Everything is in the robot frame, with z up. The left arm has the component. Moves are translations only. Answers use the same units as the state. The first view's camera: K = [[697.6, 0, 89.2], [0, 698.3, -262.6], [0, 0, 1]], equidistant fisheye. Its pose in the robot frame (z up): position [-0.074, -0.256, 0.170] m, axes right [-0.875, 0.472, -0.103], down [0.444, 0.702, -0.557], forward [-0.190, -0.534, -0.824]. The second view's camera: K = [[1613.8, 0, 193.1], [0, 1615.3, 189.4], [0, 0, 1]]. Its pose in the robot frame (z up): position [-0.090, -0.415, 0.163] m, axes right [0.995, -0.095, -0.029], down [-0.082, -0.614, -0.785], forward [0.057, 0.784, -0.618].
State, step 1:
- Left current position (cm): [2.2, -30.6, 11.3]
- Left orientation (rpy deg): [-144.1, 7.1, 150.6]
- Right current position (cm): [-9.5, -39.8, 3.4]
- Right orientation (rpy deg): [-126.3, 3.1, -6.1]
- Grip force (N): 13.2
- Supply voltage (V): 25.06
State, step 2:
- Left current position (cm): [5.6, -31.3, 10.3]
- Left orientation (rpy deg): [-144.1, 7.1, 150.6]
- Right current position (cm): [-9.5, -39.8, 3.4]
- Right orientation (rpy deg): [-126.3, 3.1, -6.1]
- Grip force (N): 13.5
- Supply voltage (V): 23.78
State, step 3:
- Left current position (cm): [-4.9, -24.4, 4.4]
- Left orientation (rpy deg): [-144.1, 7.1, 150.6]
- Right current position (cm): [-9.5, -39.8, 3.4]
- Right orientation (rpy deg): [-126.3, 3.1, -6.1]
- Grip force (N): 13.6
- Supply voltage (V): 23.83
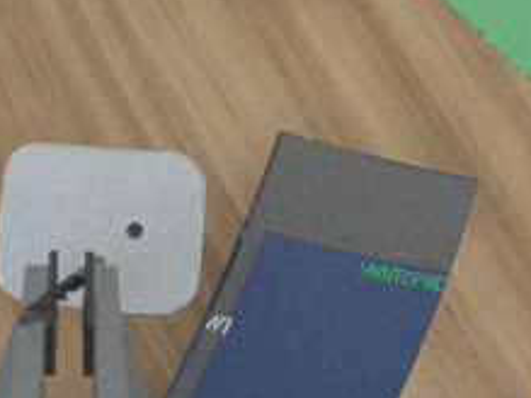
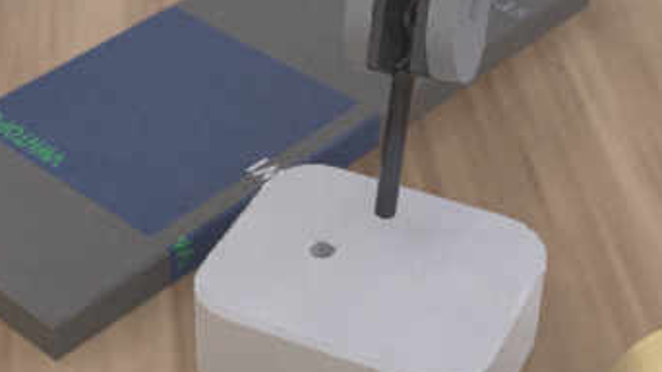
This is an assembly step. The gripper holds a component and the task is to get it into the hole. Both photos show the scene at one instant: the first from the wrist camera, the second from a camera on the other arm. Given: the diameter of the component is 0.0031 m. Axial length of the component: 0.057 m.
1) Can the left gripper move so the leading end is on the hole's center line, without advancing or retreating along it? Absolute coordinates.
[-5.8, -24.6, 4.4]

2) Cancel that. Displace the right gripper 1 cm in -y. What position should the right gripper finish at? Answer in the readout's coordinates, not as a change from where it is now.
[-9.5, -40.8, 3.4]
